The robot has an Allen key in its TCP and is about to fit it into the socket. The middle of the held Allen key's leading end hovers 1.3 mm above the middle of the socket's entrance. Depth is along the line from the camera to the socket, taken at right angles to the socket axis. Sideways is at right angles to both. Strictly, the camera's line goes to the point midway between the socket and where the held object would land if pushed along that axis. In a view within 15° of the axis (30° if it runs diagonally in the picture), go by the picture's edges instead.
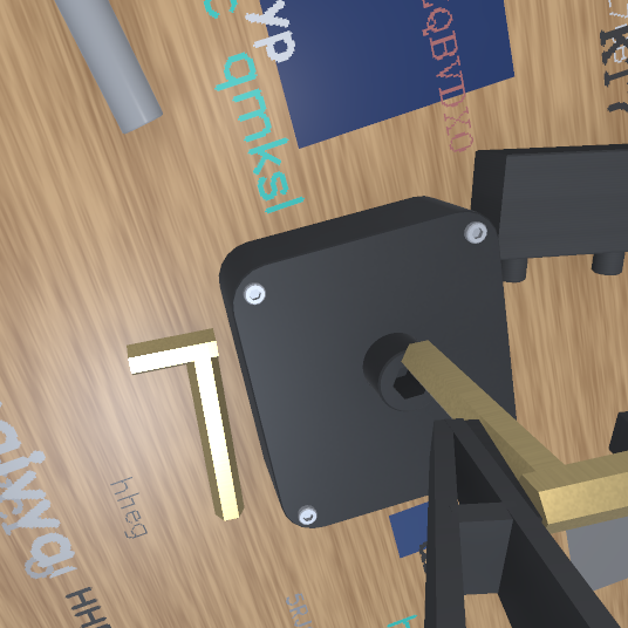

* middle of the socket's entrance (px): (411, 381)
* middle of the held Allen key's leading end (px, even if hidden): (419, 356)
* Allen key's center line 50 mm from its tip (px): (565, 503)
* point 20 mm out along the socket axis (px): (457, 427)
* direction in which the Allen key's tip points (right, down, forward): [-0.10, -0.29, 0.95]
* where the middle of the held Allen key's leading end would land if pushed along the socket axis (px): (416, 354)
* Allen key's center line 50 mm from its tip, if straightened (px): (581, 503)
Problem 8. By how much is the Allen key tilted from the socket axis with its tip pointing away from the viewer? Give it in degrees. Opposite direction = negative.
2
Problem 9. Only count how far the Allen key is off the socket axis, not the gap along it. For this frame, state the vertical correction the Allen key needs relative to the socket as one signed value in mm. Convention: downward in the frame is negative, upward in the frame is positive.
-4.7 mm
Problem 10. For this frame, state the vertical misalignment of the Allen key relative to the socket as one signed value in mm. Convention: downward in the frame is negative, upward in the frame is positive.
+4.7 mm
